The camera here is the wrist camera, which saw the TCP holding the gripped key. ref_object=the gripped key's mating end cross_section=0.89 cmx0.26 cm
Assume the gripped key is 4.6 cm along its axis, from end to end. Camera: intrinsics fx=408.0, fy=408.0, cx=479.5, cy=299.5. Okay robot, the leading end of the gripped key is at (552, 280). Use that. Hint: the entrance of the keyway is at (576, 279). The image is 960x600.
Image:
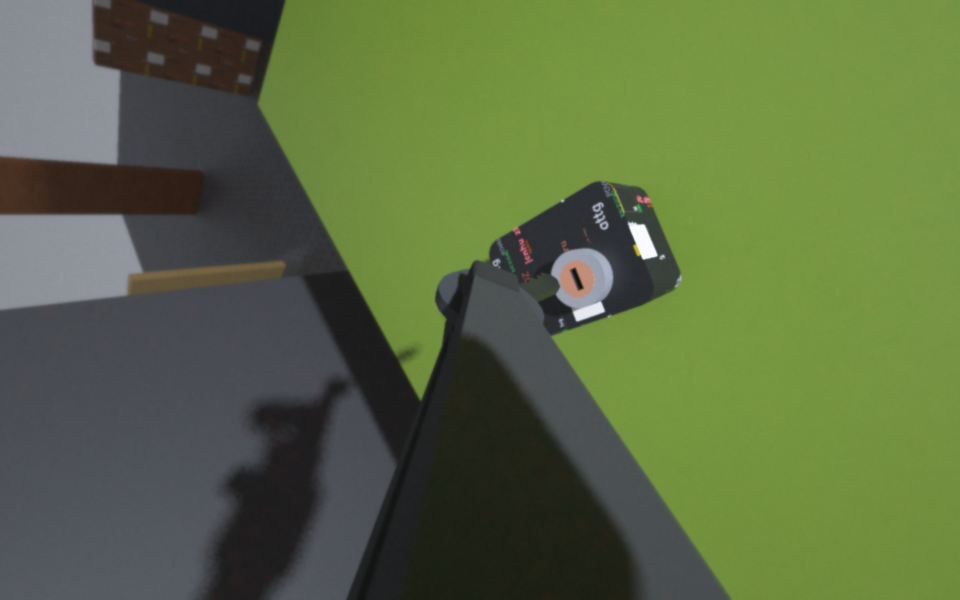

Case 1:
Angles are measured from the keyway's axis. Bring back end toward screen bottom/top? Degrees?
Toward screen top, 5°
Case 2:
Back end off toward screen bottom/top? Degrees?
Toward screen bottom, 5°
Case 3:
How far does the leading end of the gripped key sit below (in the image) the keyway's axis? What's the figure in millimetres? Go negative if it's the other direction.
-1.7
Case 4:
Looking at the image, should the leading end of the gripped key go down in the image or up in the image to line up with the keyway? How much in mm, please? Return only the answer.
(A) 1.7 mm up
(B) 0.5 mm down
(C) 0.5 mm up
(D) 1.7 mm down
D
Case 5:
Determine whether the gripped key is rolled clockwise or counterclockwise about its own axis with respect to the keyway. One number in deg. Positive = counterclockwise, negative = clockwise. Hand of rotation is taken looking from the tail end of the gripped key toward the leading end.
34
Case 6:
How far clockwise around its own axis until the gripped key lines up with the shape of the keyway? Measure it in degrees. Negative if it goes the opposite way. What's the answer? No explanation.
34
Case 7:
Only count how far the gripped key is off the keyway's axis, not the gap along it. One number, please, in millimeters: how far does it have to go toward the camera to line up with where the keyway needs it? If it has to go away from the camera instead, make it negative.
-9.1 mm
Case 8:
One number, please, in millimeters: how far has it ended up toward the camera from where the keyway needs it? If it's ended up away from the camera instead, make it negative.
+9.1 mm
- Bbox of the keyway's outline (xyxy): [569, 267, 584, 291]
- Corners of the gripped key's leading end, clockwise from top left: (551, 274), (557, 279), (553, 285), (547, 281)
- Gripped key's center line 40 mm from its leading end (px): (472, 312)
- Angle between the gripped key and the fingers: 41 deg
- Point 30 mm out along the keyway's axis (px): (535, 289)
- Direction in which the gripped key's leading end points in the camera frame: [0.63, -0.24, 0.74]
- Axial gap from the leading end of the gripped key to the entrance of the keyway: 33.1 mm
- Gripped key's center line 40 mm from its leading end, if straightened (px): (470, 299)
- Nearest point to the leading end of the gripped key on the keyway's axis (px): (531, 290)
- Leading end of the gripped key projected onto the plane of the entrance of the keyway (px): (596, 269)
